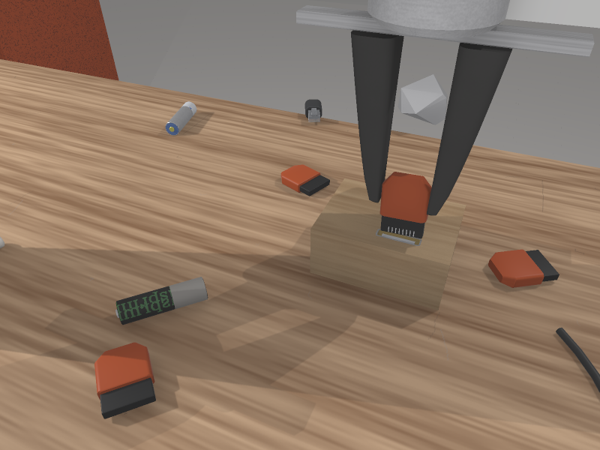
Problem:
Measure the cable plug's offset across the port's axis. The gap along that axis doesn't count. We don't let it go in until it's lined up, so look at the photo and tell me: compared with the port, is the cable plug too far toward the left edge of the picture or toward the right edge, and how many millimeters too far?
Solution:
Toward the right edge, 1.4 mm

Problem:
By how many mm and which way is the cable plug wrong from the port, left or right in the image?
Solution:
1.4 mm right

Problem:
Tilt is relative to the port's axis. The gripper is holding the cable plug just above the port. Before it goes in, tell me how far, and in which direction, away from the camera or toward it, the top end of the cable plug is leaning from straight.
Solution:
7 degrees, away from the camera

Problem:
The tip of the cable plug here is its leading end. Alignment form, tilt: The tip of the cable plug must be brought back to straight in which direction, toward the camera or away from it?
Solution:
The tip must be brought back 7° away from the camera.

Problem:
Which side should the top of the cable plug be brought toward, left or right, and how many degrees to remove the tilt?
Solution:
Right, 2°
